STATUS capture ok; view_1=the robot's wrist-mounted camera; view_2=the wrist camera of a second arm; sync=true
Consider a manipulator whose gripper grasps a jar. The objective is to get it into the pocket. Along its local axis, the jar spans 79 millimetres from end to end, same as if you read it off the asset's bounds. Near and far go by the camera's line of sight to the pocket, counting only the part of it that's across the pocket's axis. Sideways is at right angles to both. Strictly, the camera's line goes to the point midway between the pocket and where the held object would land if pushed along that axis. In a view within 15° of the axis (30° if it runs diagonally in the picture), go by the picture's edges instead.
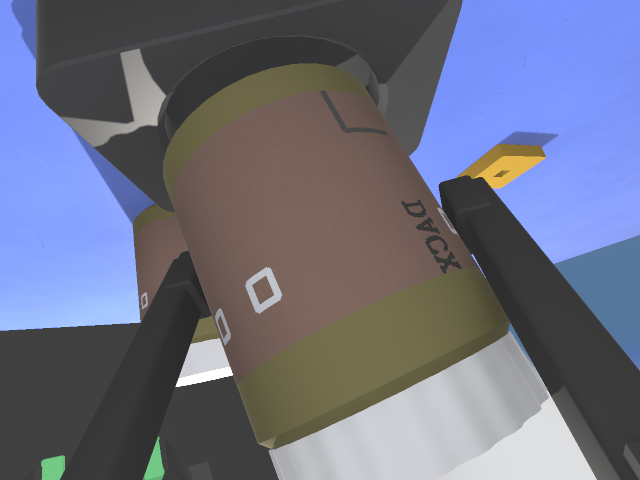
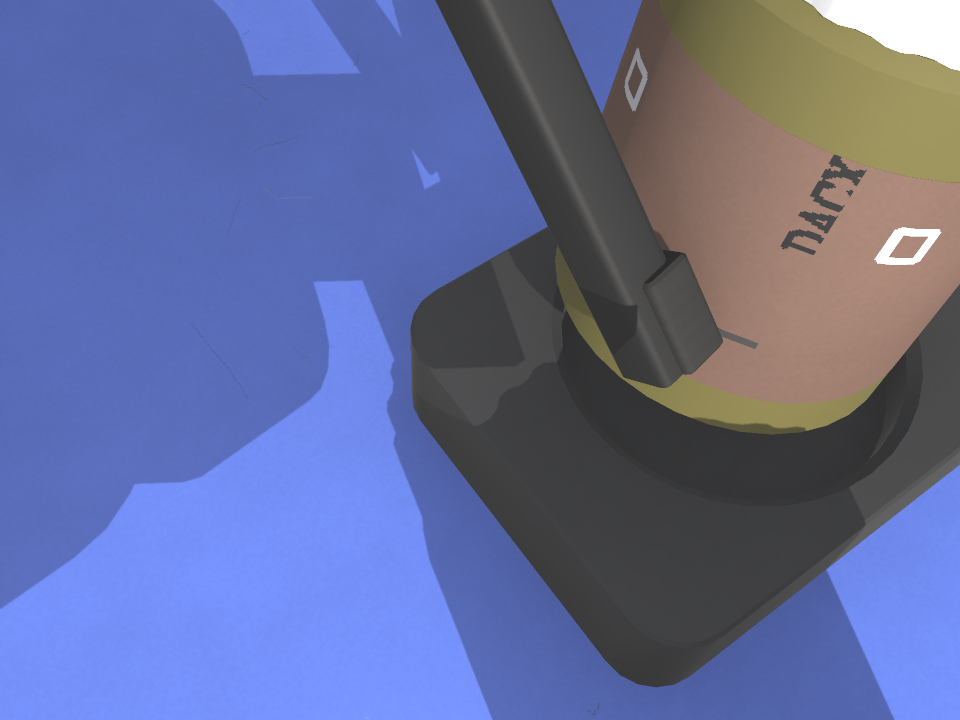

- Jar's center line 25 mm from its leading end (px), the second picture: (778, 189)
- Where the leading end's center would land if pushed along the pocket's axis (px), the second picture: (707, 324)
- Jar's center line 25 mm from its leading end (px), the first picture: (309, 225)
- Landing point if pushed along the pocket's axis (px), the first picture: (265, 122)
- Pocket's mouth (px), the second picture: (736, 333)
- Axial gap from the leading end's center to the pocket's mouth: 8 mm
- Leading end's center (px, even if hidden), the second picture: (718, 298)
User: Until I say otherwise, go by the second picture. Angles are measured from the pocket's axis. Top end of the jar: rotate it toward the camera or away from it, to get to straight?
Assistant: Toward
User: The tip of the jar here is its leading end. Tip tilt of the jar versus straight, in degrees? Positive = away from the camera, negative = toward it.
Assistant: -11°
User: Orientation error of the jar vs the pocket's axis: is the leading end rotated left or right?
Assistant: Left
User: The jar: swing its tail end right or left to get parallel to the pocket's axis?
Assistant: Left
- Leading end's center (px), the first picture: (271, 148)
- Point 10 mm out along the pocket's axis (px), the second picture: (751, 302)
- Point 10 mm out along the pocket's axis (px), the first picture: (285, 159)
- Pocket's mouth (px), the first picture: (278, 129)
